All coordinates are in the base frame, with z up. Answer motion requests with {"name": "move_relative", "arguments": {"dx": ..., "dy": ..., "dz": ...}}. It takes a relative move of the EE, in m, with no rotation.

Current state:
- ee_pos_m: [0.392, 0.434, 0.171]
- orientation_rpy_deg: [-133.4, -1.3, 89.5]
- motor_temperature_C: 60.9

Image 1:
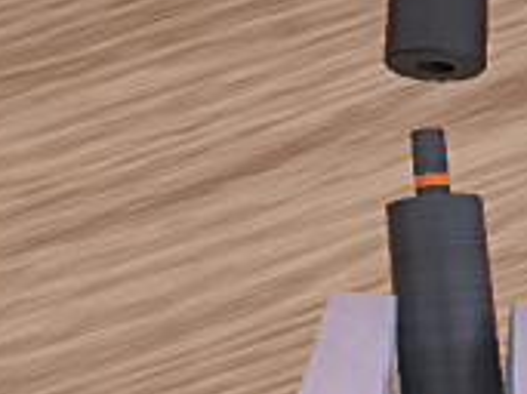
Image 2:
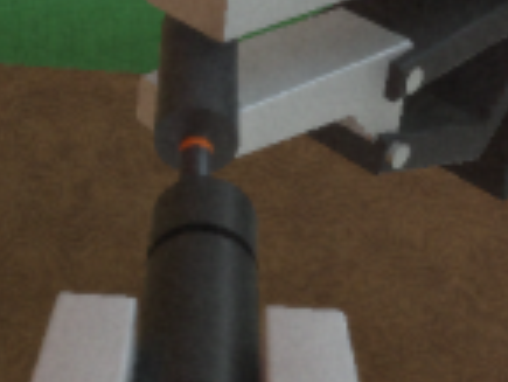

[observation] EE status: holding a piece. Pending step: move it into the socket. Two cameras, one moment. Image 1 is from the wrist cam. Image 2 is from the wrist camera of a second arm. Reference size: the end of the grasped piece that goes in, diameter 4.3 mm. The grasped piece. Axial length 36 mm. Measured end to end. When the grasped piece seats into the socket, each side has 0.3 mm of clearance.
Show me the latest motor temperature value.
60.9 C
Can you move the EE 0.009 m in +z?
{"name": "move_relative", "arguments": {"dx": 0.000, "dy": 0.000, "dz": 0.009}}
